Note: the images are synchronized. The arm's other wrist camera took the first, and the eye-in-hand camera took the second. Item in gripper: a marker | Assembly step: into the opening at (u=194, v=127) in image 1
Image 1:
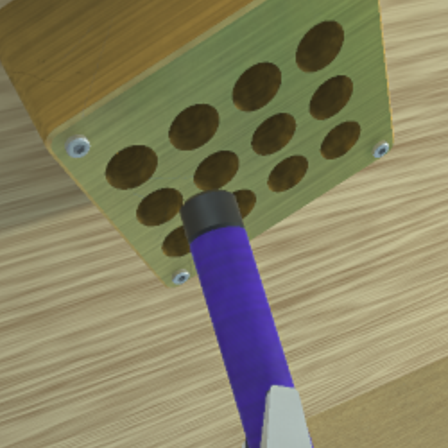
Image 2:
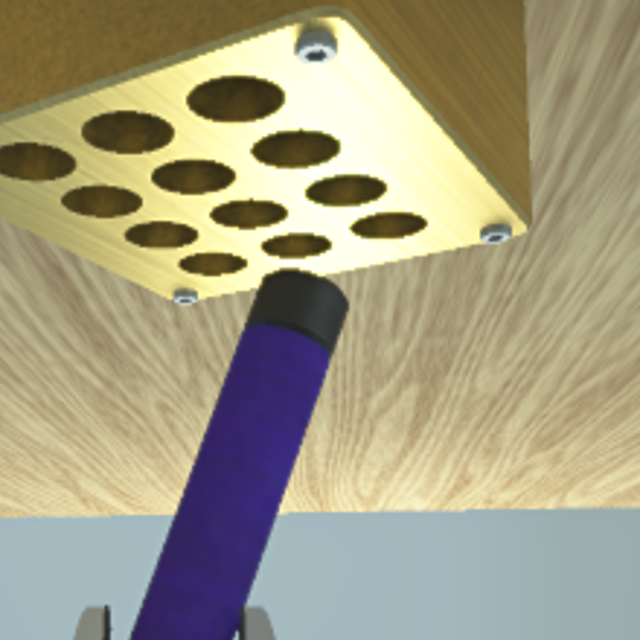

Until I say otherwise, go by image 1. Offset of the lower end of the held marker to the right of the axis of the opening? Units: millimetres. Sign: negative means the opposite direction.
-6.6

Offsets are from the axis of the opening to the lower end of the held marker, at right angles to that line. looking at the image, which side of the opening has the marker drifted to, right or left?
left

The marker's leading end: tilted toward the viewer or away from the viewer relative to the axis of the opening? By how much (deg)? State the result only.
13° toward

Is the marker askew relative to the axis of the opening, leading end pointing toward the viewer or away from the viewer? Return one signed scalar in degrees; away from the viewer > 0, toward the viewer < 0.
-13

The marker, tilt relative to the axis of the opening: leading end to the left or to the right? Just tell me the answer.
right

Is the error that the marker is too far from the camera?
No

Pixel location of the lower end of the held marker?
(206, 201)

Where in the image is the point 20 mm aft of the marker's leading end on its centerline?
(233, 291)

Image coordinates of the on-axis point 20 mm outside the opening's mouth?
(235, 188)

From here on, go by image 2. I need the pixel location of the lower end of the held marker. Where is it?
(307, 287)

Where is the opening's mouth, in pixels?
(296, 149)

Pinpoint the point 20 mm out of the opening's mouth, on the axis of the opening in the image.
(297, 290)

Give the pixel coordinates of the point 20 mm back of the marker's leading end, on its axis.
(256, 429)

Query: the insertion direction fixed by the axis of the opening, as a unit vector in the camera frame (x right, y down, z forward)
[0.00, -0.99, 0.11]

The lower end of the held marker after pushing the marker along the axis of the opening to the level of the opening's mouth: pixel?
(305, 121)

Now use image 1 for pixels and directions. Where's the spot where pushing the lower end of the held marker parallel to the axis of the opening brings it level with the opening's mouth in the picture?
(160, 130)

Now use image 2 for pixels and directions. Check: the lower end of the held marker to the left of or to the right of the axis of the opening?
right

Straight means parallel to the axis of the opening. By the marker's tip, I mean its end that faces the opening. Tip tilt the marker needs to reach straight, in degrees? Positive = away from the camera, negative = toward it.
-8°
